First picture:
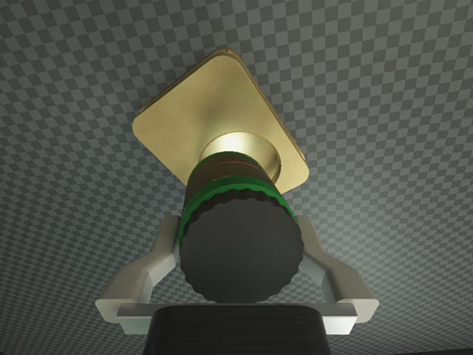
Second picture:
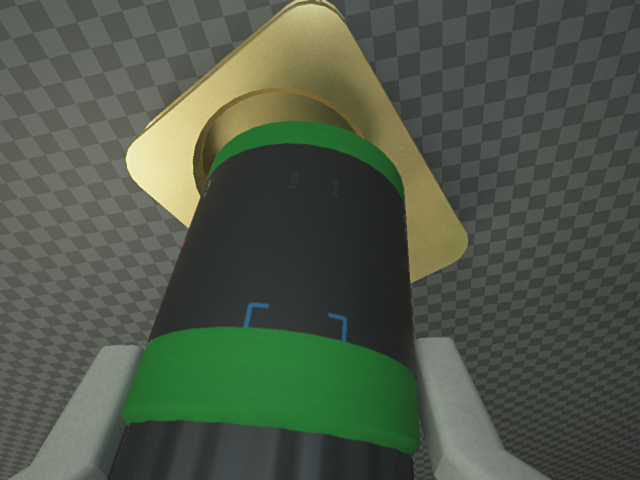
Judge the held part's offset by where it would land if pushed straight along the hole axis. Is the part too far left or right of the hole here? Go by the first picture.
left
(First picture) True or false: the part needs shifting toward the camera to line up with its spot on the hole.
True
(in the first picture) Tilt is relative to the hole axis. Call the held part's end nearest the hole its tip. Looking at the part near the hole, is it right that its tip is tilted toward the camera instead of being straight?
No
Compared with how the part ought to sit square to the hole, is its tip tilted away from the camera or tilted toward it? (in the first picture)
Away from the camera
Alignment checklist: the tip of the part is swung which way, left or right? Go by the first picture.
left
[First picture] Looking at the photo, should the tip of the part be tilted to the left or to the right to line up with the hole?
To the right.
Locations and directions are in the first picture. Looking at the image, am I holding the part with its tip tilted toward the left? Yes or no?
Yes
